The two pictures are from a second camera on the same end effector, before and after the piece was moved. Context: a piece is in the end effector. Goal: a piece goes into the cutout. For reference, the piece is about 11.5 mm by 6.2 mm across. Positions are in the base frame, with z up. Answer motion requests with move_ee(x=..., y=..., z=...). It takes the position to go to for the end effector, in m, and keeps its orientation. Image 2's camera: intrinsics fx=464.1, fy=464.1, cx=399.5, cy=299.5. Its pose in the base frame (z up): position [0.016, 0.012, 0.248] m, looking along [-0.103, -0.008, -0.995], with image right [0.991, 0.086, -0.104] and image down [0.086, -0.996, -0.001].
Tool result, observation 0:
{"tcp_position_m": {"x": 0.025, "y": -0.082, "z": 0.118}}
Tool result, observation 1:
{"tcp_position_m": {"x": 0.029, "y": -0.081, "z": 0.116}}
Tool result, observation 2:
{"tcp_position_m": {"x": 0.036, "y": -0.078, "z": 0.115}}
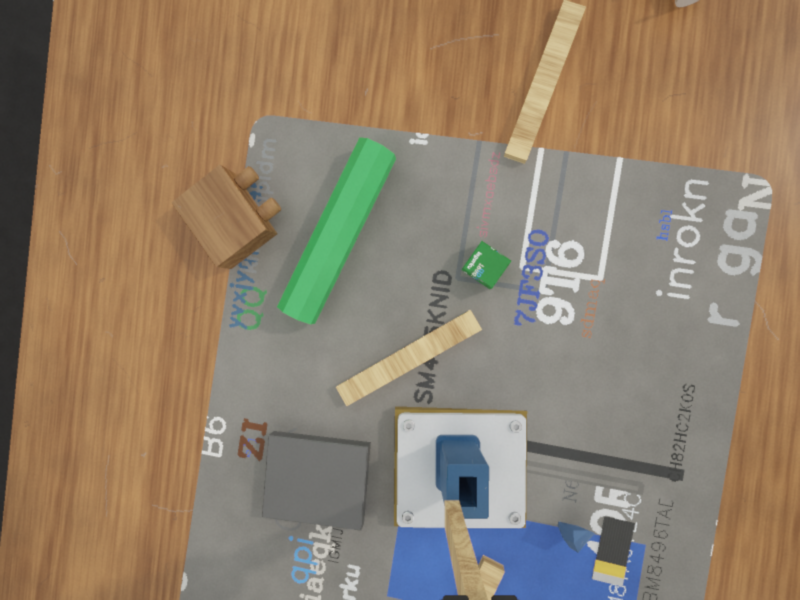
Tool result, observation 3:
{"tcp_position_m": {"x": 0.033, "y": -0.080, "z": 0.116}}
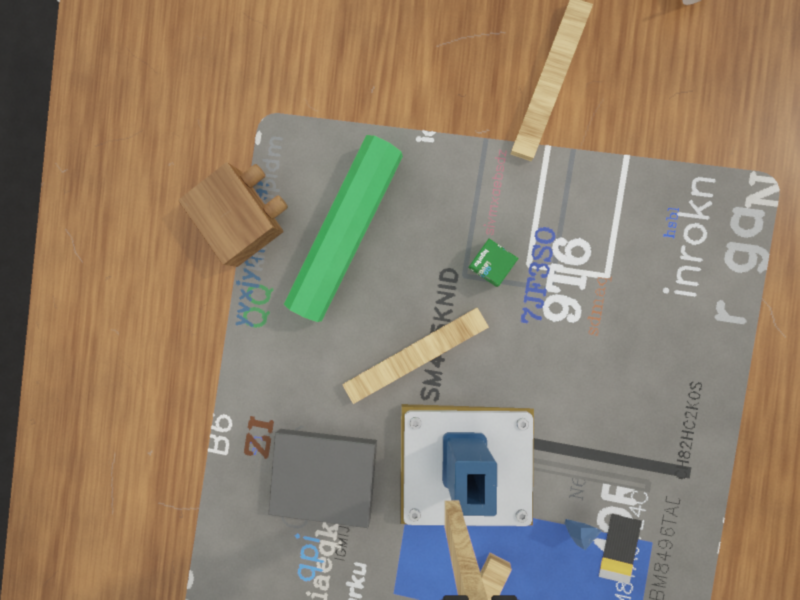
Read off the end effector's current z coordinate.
0.116
